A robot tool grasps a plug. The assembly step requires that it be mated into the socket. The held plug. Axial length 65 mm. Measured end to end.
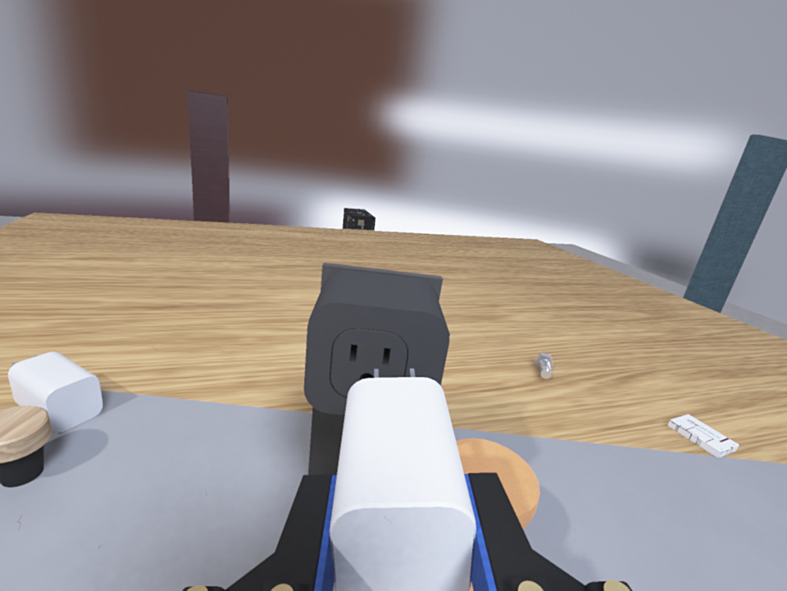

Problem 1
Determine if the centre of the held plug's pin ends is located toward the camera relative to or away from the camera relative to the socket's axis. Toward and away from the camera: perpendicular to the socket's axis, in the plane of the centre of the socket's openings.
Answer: away
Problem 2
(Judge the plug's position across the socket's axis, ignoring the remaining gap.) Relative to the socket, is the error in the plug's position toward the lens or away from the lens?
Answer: Away from the lens
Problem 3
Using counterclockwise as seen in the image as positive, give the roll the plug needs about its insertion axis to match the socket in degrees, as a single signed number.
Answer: -8
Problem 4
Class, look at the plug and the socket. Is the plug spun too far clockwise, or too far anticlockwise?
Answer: anticlockwise
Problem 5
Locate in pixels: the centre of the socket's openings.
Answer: [368, 366]
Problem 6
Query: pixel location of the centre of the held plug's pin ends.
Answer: [394, 387]
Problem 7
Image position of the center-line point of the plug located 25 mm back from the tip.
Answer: [396, 434]
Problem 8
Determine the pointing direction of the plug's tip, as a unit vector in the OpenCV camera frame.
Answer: [-0.01, -0.36, 0.93]
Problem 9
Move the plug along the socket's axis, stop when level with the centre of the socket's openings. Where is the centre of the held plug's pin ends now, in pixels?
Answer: [393, 372]
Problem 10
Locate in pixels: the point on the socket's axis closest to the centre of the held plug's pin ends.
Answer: [367, 381]
